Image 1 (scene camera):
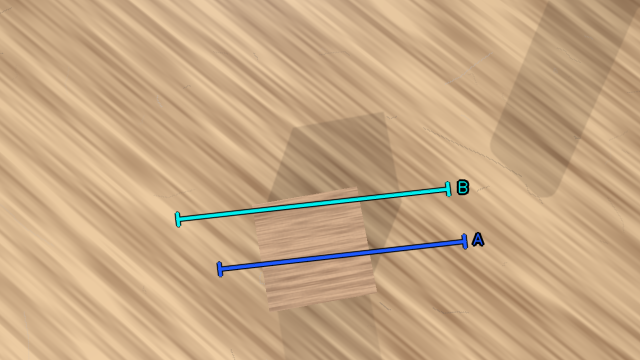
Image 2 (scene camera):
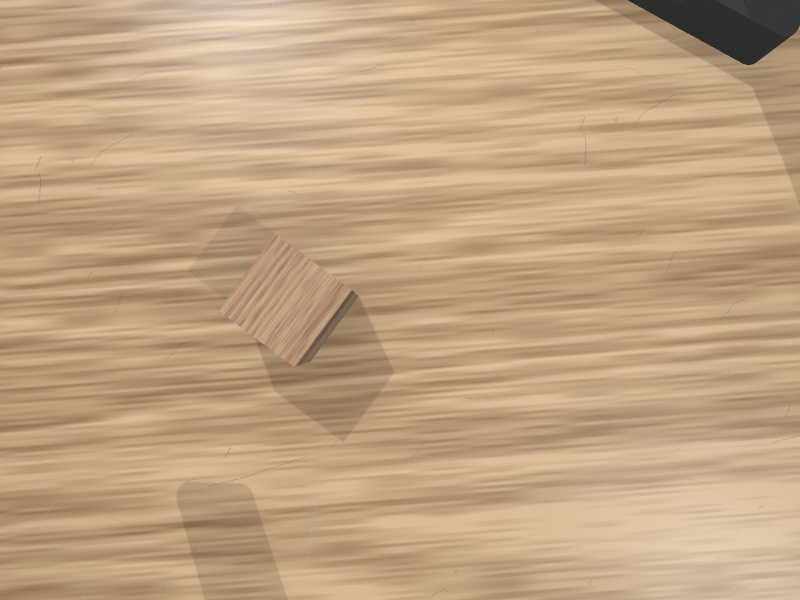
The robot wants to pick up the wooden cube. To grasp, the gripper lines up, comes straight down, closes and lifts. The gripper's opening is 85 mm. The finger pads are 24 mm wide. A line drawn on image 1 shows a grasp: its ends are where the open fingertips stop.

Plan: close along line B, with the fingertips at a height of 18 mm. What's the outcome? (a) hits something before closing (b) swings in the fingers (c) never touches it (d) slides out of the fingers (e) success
e

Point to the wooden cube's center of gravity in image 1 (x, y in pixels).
[314, 249]
